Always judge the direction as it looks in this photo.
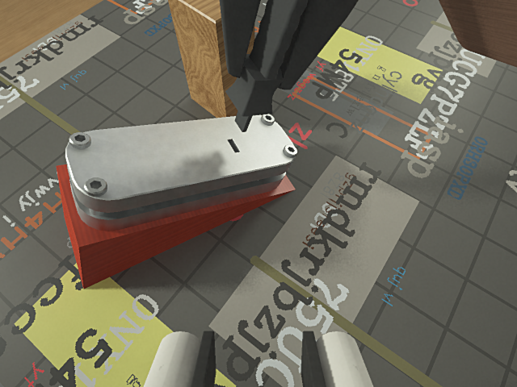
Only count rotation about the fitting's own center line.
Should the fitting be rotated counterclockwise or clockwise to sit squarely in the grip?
Clockwise

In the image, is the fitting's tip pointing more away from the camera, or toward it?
Away
